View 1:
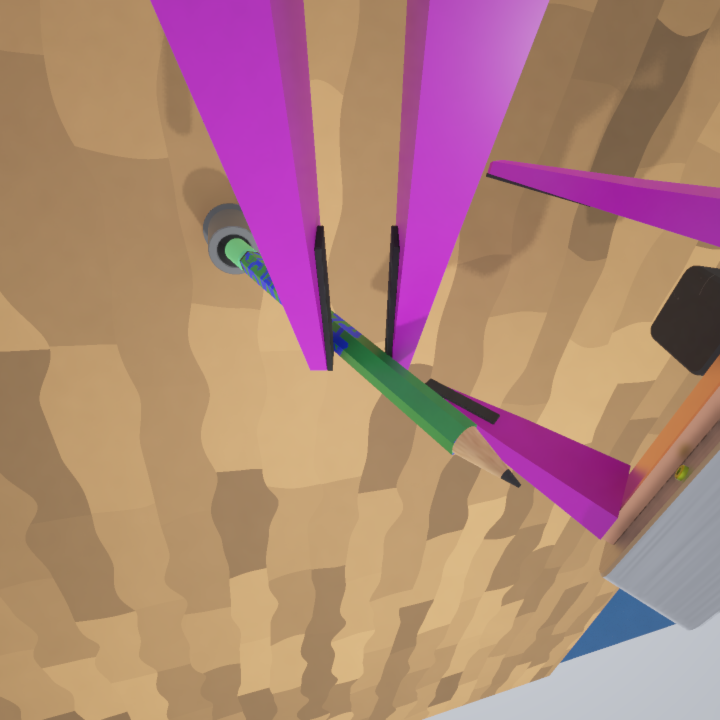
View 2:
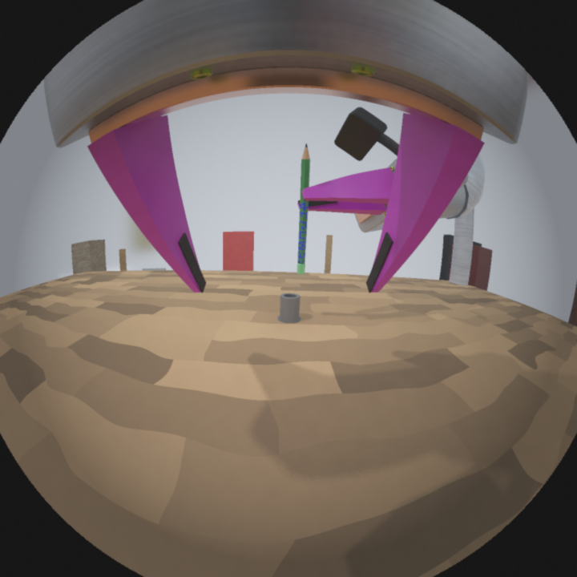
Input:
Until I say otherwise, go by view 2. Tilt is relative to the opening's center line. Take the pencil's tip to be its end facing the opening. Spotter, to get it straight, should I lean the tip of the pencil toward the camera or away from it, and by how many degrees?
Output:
Toward the camera, 21.9°
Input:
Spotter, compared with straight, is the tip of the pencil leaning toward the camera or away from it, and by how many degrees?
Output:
Away from the camera, 21.9°
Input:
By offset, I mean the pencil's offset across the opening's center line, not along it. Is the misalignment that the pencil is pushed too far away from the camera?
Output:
Yes
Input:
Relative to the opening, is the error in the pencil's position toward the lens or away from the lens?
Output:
Away from the lens
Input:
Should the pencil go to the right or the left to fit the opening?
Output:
It should go to the left.
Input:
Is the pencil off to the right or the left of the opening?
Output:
It's off to the right.
